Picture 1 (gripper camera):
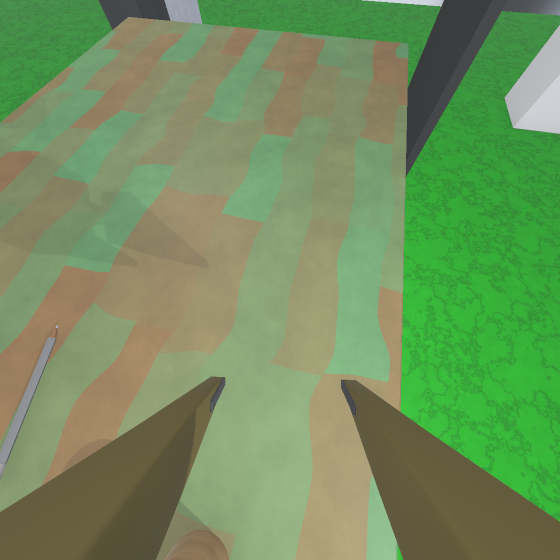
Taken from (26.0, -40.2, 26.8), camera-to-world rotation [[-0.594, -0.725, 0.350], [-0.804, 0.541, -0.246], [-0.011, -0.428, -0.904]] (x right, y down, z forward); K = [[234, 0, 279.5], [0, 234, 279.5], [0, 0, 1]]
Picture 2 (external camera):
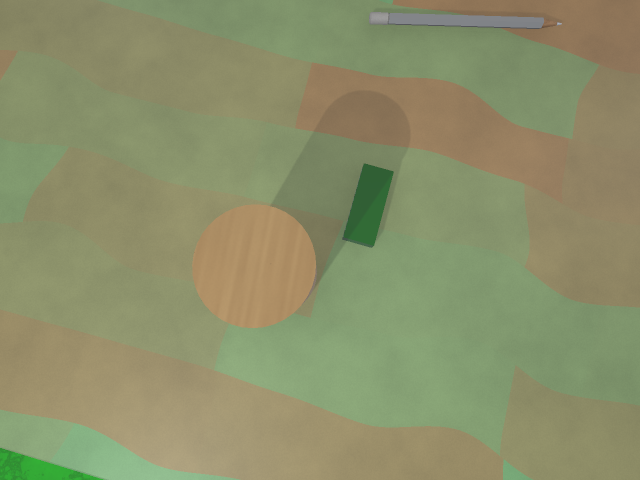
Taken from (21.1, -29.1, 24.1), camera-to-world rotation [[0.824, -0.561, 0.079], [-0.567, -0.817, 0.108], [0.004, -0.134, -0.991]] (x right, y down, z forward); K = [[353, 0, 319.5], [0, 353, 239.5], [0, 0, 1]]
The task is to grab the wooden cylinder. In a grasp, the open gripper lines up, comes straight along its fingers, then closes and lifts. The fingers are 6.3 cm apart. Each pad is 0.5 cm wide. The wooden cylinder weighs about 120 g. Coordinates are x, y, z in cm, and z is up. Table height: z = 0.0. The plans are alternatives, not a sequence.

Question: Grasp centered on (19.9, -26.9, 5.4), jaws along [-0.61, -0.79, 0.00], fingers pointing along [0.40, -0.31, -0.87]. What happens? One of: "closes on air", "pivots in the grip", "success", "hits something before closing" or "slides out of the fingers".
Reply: success

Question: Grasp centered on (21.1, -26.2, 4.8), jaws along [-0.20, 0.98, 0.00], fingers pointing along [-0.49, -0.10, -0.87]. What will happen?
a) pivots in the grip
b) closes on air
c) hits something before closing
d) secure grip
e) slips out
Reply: e

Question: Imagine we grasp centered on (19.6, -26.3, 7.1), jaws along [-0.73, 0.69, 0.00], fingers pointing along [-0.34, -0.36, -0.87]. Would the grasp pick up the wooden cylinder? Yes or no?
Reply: Yes
